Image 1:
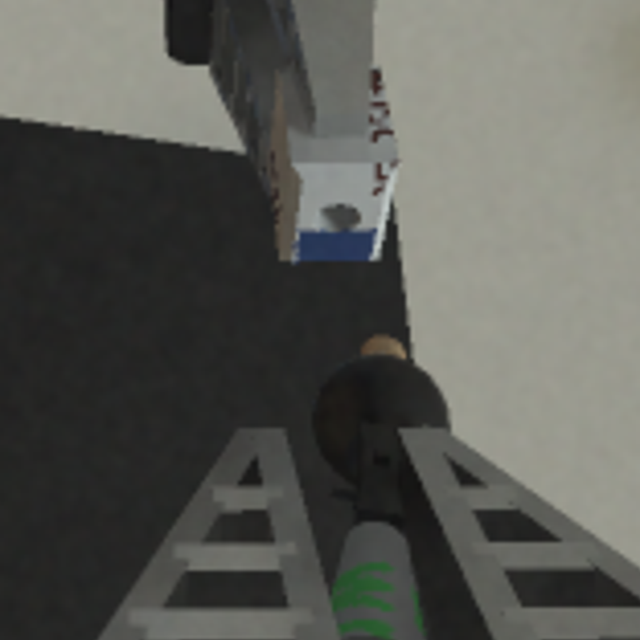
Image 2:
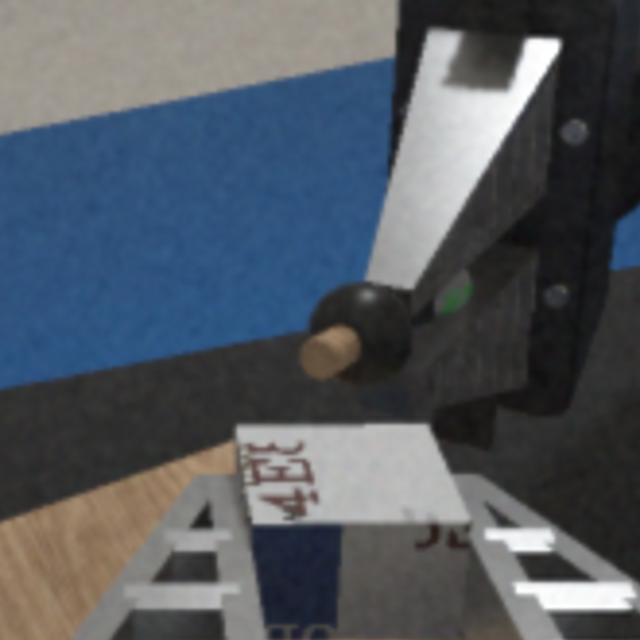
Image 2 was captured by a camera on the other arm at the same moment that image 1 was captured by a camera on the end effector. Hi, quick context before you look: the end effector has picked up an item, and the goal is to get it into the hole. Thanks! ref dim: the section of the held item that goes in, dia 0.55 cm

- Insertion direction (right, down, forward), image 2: [0.02, 0.31, -0.95]
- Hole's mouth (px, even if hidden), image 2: [331, 473]
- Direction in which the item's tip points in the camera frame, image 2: [-0.50, 0.07, -0.87]
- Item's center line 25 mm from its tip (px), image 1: [379, 464]
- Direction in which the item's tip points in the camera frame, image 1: [0.21, -0.26, 0.94]
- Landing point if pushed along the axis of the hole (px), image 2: [349, 454]
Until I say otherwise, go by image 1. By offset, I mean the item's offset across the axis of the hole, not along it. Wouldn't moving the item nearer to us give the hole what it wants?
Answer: No
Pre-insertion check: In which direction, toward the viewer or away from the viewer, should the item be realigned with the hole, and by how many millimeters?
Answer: Away from the viewer, 1 mm
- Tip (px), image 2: [318, 359]
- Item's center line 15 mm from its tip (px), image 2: [357, 336]
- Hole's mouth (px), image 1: [336, 219]
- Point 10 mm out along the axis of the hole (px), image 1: [346, 280]
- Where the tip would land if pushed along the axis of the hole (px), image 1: [357, 210]
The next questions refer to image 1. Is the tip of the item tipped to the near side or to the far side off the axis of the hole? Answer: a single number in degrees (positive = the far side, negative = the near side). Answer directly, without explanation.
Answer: 33
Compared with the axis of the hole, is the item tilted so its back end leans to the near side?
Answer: Yes
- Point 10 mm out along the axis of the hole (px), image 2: [317, 427]
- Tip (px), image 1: [382, 355]
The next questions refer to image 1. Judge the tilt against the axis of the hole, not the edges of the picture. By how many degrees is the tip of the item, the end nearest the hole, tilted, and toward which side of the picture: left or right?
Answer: 6° to the right
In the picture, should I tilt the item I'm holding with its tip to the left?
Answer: Yes
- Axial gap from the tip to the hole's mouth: 23 mm
